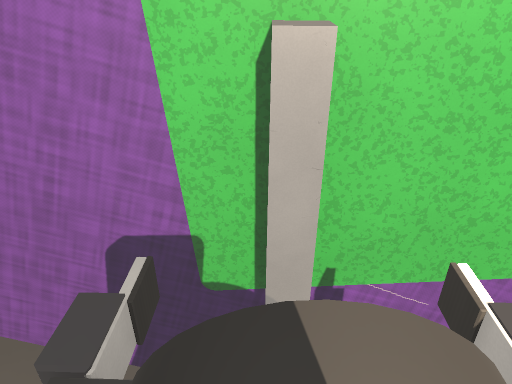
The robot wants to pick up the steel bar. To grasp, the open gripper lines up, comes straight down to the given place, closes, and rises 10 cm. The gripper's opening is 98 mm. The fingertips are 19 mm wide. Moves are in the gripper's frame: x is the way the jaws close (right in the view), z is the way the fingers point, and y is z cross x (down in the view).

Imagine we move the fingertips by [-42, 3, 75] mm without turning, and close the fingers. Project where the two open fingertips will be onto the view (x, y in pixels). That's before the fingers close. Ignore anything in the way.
[117, 182] and [302, 185]

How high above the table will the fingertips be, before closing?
13 mm

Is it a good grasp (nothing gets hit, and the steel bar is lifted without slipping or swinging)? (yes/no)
no
